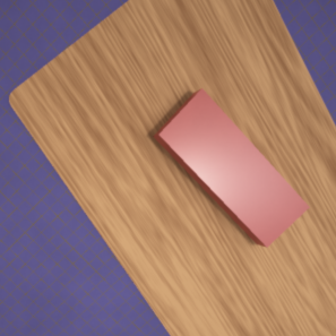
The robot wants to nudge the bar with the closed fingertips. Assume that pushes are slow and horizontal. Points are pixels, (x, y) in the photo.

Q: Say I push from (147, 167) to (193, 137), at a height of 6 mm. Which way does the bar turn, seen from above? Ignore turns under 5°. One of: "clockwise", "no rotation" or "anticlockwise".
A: clockwise

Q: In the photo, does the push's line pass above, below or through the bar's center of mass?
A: Above it

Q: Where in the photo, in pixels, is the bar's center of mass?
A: (231, 171)
